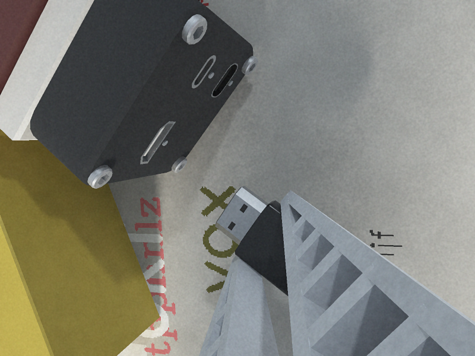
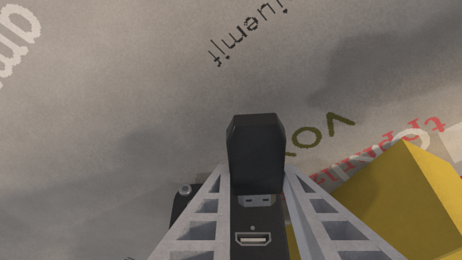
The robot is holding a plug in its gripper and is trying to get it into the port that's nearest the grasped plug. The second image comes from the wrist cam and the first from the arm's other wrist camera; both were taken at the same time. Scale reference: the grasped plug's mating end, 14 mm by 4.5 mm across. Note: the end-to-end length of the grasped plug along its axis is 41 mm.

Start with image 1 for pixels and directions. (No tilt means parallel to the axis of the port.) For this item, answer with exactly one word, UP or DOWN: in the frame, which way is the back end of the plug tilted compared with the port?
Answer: UP
